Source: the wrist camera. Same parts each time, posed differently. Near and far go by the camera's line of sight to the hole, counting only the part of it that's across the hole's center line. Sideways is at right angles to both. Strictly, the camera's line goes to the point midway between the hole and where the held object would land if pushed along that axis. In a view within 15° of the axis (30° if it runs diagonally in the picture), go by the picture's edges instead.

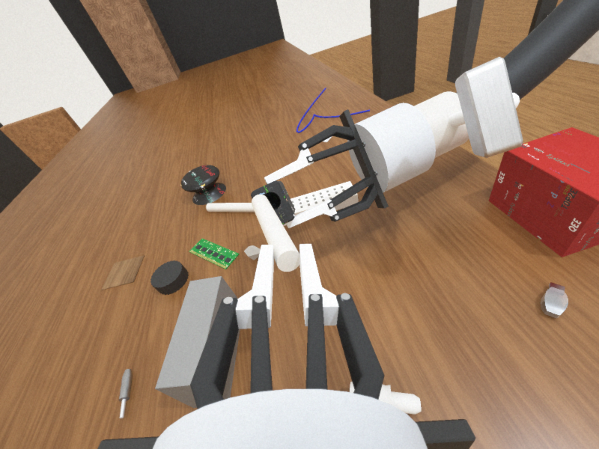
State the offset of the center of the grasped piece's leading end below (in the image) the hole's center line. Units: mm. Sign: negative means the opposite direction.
-0.5

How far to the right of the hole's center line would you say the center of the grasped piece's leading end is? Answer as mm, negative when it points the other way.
-10.4

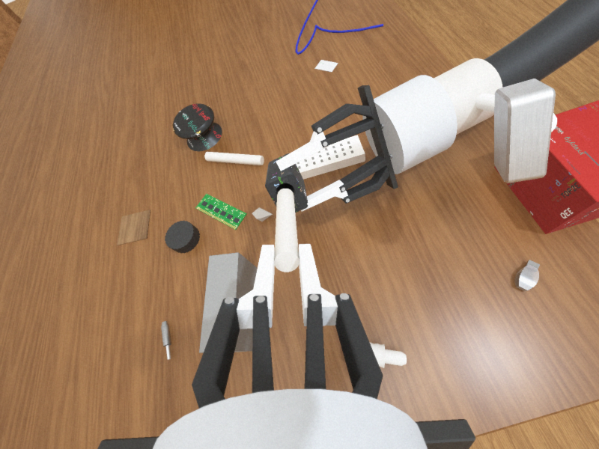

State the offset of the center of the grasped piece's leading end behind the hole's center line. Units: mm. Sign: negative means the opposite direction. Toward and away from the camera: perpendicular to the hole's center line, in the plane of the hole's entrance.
0.0

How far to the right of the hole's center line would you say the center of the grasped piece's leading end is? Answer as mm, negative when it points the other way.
0.0

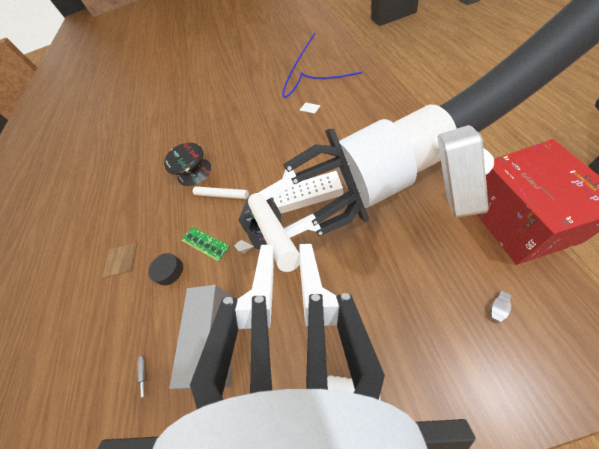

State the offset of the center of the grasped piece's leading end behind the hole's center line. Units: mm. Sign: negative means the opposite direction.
-31.6

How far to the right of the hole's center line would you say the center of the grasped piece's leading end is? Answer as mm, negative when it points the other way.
-8.1

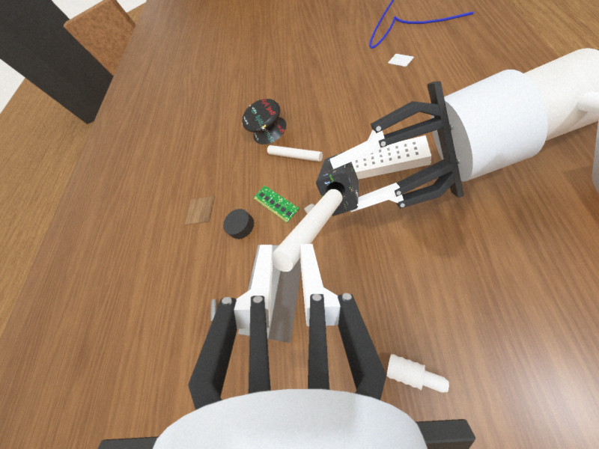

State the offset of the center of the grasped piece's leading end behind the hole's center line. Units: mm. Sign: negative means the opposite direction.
0.0

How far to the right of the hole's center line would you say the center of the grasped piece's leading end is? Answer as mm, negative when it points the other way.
0.0

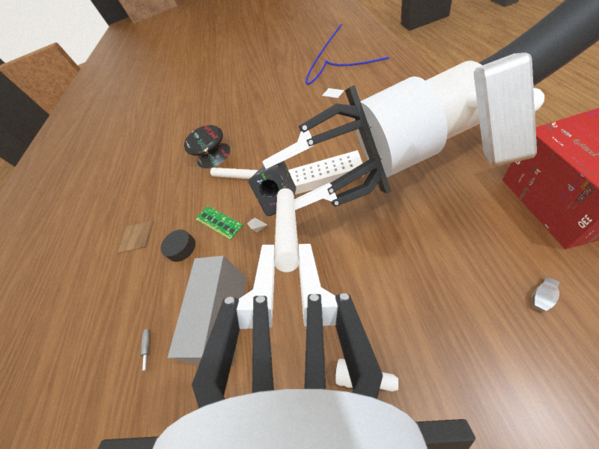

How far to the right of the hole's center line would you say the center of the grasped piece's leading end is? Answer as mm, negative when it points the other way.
17.6

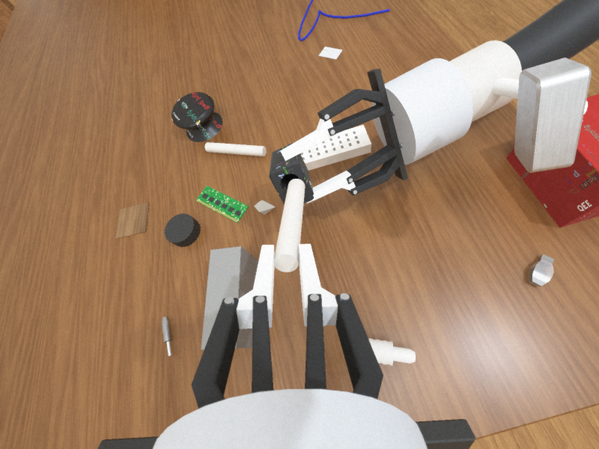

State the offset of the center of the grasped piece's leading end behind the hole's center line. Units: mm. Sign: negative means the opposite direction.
2.7

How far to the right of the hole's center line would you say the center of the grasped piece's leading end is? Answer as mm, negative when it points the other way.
5.8
